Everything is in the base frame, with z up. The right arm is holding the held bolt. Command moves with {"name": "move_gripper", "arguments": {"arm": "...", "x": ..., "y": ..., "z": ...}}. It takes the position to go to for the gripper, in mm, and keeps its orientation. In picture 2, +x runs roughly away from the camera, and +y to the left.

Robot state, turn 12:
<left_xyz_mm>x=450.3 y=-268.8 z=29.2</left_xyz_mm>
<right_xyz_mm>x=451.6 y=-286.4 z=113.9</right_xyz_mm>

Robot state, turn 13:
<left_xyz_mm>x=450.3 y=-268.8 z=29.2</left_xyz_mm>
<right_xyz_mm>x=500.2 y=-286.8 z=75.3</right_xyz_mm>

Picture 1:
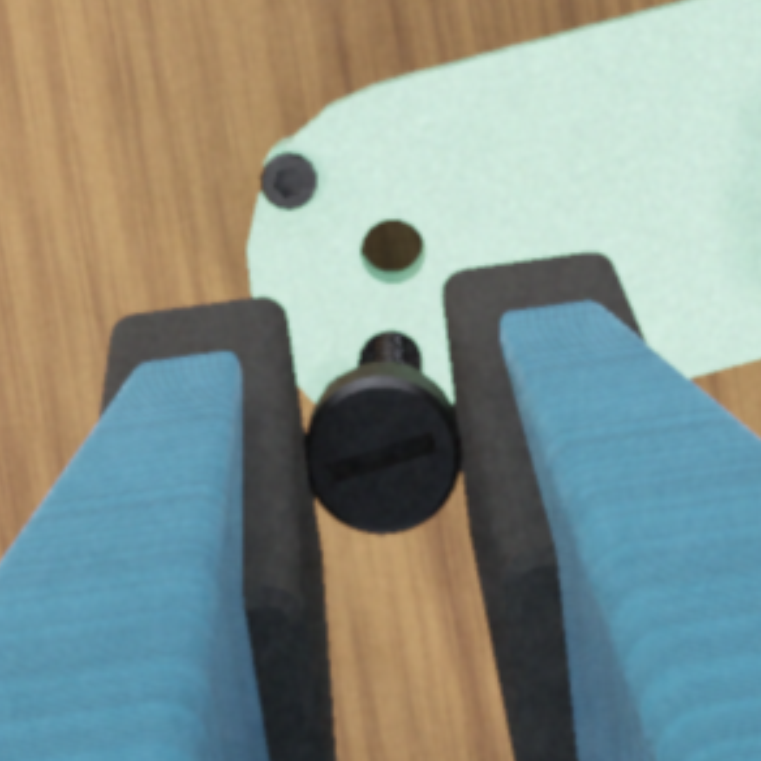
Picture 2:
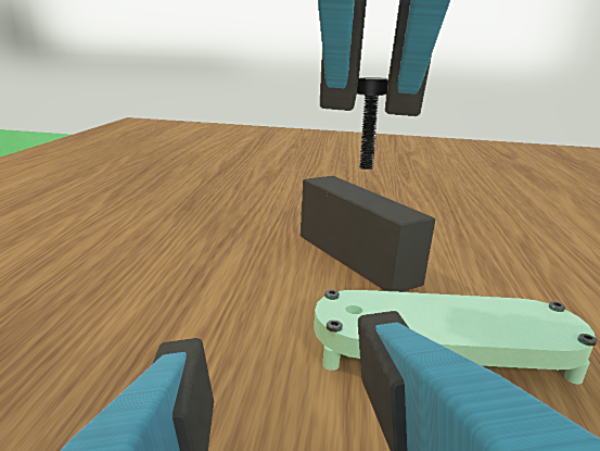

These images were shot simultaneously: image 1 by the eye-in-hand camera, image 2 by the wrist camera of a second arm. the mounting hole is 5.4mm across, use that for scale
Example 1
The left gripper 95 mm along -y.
{"name": "move_gripper", "arguments": {"arm": "left", "x": 450.3, "y": -363.8, "z": 29.2}}

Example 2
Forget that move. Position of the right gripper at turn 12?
x=451.6 y=-286.4 z=113.9

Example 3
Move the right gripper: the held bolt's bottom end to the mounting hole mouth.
{"name": "move_gripper", "arguments": {"arm": "right", "x": 500.3, "y": -287.7, "z": 30.9}}
